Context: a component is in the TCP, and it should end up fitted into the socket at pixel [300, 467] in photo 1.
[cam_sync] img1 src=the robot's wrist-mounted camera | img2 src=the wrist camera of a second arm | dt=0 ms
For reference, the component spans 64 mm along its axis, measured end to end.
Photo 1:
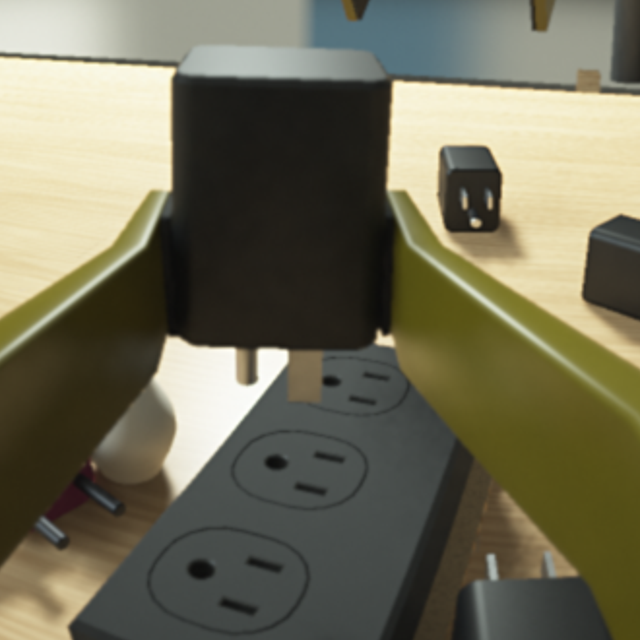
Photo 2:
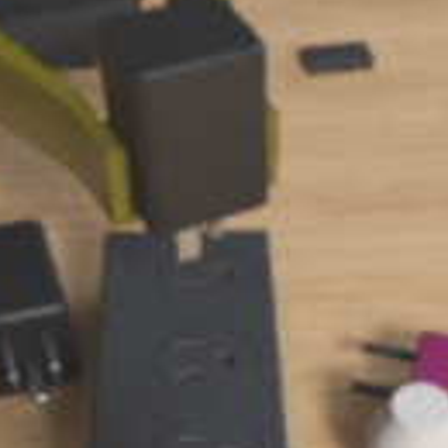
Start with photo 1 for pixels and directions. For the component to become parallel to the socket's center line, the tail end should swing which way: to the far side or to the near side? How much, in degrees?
1° to the far side
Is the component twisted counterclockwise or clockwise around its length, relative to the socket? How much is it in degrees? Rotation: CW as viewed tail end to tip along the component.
23° counterclockwise
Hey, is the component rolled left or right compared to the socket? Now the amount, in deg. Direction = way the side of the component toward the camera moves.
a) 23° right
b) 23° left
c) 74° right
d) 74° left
a
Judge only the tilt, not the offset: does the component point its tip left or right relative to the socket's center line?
Left
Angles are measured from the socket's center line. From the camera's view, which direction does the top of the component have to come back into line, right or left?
Left
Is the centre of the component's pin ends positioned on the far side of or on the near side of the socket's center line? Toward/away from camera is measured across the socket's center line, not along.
Near side
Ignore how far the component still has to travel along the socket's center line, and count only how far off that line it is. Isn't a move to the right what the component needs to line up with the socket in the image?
Yes
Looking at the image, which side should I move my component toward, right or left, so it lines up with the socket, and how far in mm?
Right, 4.3 mm
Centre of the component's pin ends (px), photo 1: (277, 382)
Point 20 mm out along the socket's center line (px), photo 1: (298, 399)
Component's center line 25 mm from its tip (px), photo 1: (277, 270)
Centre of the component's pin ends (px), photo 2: (197, 239)
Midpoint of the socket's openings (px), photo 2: (207, 359)
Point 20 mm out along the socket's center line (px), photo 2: (205, 311)
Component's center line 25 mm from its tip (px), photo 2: (190, 167)
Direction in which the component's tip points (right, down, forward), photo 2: [-0.04, 0.66, 0.75]
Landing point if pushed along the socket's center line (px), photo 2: (201, 324)
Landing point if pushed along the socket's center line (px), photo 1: (282, 508)
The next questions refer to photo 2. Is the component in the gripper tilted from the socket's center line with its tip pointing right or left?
Right
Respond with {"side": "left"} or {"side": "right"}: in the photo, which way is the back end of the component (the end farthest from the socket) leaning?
{"side": "left"}
